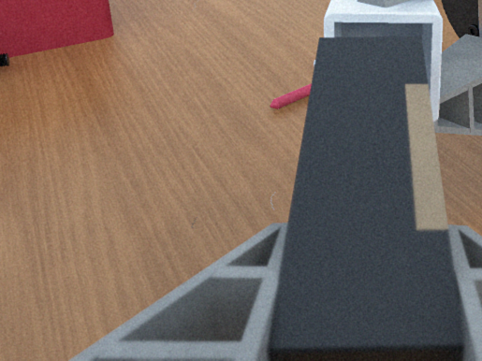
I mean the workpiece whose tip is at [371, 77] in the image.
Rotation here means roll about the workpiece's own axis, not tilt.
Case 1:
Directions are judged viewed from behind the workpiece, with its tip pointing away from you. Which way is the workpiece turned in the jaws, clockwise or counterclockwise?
Counterclockwise

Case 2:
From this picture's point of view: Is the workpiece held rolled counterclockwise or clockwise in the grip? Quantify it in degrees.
Counterclockwise, 2°
